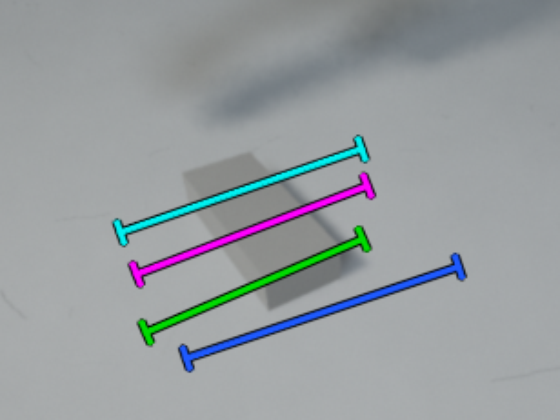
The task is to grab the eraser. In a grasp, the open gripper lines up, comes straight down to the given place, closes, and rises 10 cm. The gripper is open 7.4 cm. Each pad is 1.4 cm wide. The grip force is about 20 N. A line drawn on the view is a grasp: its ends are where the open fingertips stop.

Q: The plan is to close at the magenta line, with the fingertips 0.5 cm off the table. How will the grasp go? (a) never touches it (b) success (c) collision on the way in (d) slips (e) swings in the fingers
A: b
